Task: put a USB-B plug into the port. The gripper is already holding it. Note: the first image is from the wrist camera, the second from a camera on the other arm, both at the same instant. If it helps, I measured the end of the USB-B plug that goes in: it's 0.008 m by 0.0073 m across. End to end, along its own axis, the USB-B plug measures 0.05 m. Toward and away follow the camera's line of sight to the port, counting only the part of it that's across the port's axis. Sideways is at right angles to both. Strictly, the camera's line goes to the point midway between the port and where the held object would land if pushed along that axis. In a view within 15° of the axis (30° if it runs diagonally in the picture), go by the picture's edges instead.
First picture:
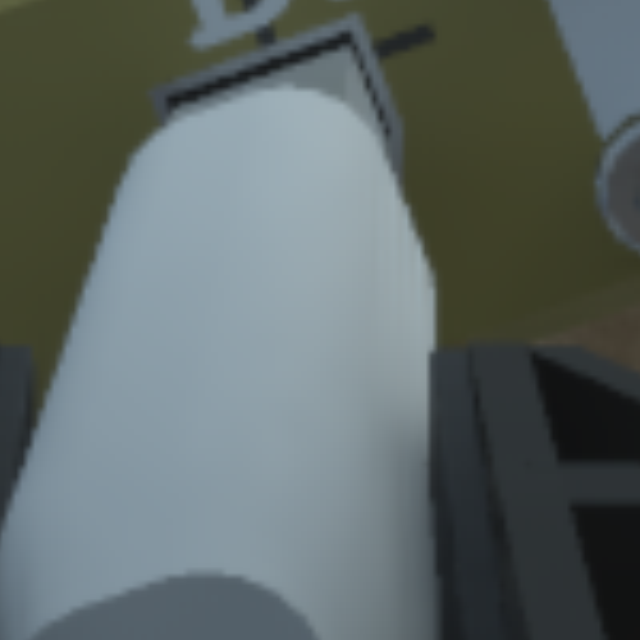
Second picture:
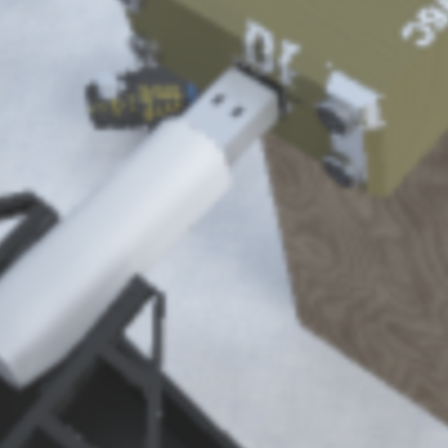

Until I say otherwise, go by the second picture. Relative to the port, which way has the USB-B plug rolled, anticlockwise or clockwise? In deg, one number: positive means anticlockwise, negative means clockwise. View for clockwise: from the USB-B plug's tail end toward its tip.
0.0
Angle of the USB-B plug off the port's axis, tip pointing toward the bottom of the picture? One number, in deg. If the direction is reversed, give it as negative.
0.3
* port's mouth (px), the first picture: (290, 148)
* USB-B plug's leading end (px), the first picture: (292, 156)
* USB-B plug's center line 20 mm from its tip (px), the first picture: (264, 330)
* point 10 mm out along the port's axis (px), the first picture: (279, 227)
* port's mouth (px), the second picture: (262, 90)
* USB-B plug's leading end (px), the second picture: (258, 95)
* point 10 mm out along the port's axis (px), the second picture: (215, 137)
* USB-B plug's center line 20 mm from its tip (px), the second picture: (160, 191)
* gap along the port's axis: 1.0 mm
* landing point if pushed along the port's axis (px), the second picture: (263, 91)
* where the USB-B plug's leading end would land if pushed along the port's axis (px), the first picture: (293, 148)
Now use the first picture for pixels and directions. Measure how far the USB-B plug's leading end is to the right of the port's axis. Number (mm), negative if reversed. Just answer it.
0.1
